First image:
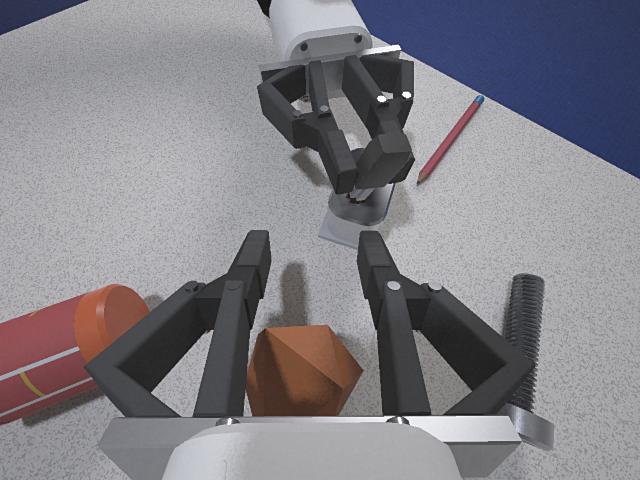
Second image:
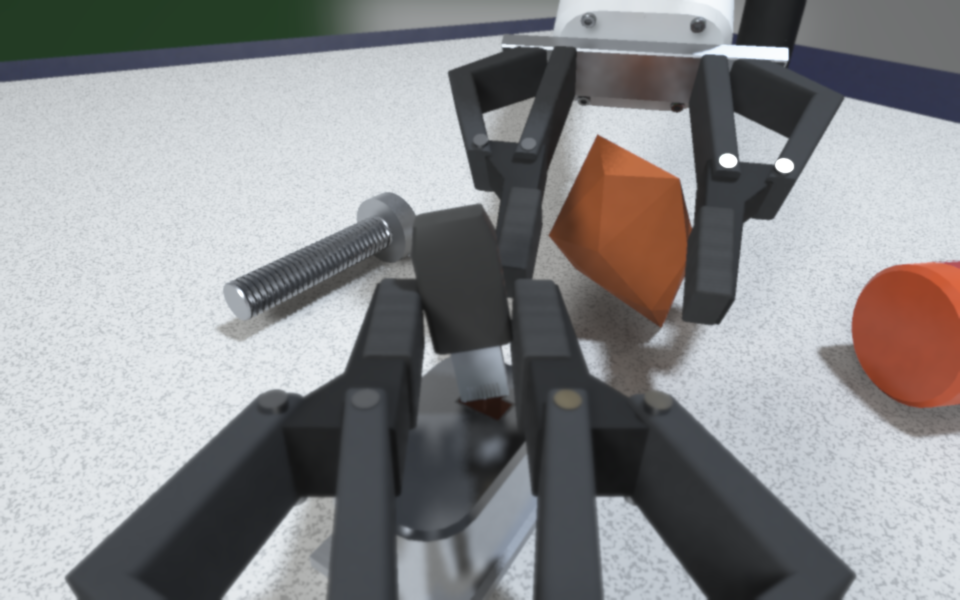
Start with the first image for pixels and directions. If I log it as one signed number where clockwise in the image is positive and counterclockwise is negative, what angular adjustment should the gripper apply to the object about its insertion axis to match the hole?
34°

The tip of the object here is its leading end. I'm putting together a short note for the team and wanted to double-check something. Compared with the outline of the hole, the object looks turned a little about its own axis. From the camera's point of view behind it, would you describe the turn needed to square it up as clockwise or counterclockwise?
Clockwise

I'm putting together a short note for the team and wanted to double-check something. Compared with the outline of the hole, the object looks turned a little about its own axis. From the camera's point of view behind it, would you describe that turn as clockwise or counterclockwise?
Counterclockwise

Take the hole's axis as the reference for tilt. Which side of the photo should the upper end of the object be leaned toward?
The left.

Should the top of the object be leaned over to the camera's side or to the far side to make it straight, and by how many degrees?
To the far side, 2 degrees.

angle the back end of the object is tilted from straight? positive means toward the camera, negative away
+2°

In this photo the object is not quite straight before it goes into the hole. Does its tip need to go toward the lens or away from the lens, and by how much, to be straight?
Toward the lens, 2°
